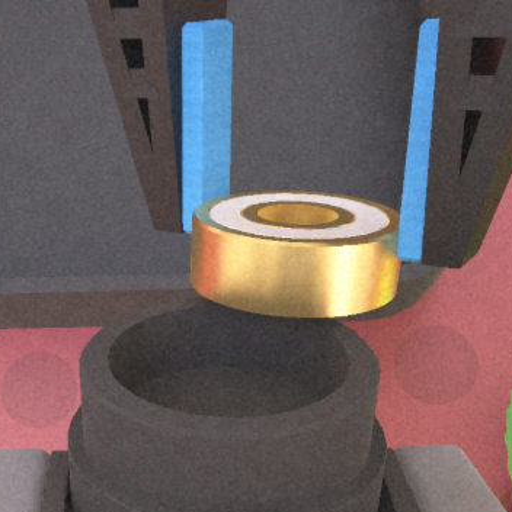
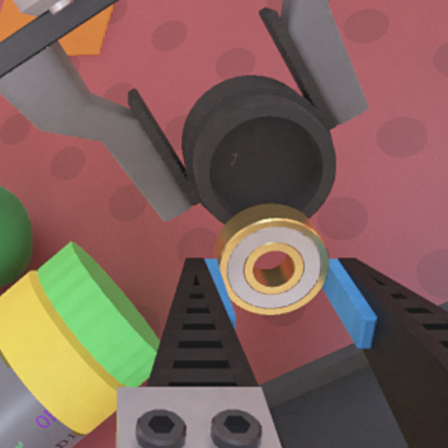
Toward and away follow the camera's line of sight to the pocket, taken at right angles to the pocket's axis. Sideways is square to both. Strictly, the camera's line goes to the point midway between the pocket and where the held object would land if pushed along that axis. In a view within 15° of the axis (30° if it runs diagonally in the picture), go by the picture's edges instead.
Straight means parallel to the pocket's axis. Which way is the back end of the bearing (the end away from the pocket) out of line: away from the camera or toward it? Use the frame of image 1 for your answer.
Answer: Away from the camera
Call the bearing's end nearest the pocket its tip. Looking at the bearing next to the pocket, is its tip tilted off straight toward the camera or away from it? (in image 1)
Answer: Its tip is tilted off toward the camera.
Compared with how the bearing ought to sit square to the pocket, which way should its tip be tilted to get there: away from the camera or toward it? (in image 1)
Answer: Away from the camera
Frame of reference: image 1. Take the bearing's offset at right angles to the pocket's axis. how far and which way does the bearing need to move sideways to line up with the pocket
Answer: 5.7 mm left
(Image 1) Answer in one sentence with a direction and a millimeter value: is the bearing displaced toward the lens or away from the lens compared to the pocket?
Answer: It is displaced 15.5 mm away from the lens.
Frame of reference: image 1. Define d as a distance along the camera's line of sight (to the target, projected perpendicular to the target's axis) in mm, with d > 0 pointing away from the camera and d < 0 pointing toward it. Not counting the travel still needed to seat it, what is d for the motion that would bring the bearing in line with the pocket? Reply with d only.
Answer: -15.5
